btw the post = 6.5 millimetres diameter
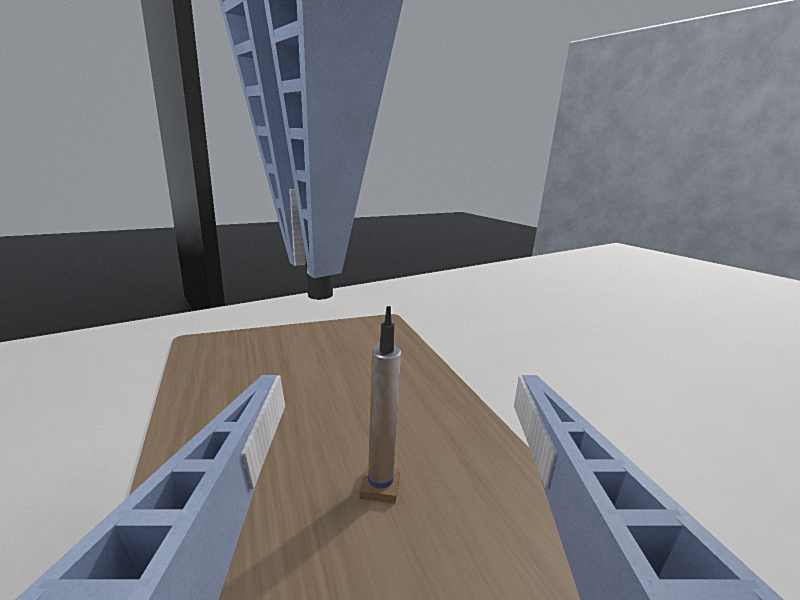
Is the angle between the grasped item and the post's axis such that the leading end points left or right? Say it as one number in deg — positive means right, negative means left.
2
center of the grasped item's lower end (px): (320, 296)
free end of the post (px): (388, 306)
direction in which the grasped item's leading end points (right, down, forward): [-0.01, 0.94, 0.33]
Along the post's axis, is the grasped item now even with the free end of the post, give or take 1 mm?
no
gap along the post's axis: 3.4 mm
